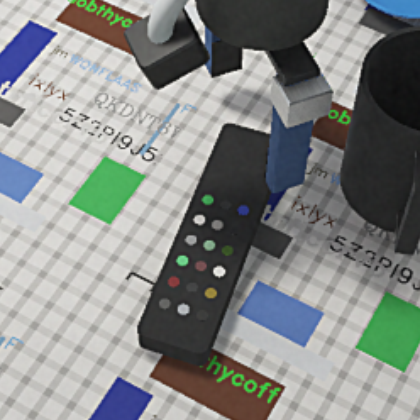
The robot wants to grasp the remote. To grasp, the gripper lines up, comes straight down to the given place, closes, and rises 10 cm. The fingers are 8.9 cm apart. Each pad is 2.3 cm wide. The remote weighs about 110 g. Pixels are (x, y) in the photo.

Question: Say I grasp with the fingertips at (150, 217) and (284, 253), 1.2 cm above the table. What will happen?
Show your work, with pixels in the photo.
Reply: Way in: clear.
The fingers overlap it by 0.6 cm from their tips.
Width at the pads: 4.4 cm
Once gripped, the pads press on it head-on.
Weight: about 110 g
Center of mass: (215, 237), 0.0 cm horizontally from the middle of where it's gripped
The pads can hold that.
Answer: It's held firmly, and lifts cleanly.
